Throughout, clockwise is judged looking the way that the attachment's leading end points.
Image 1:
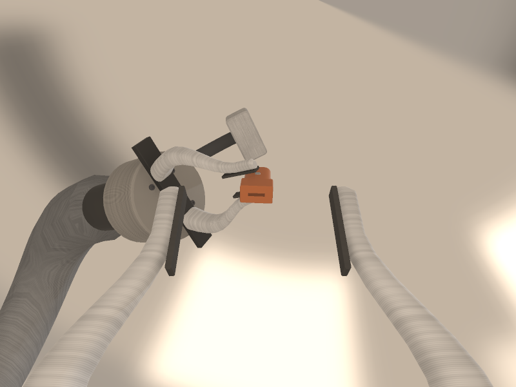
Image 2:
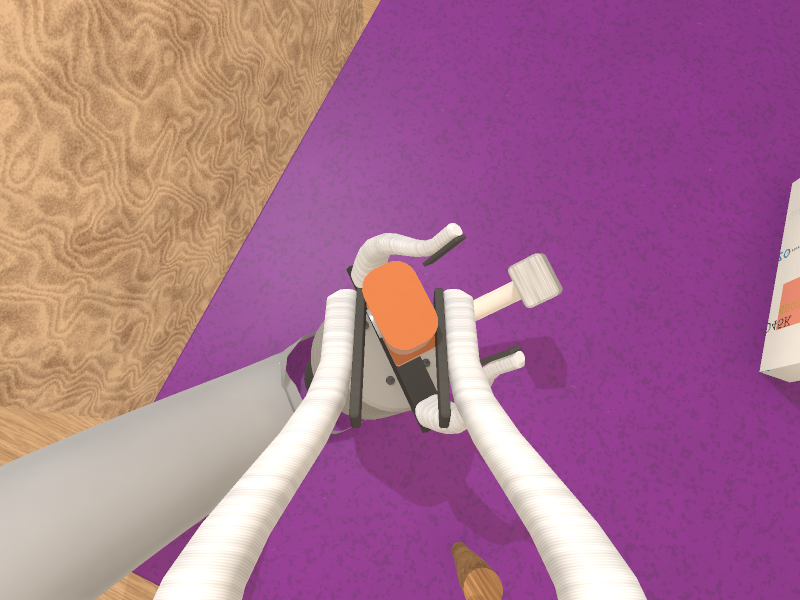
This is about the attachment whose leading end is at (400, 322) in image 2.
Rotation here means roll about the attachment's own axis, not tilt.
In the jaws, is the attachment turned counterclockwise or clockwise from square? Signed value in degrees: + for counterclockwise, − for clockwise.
27
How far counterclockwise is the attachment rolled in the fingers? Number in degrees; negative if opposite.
27
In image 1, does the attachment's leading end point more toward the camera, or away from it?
Toward
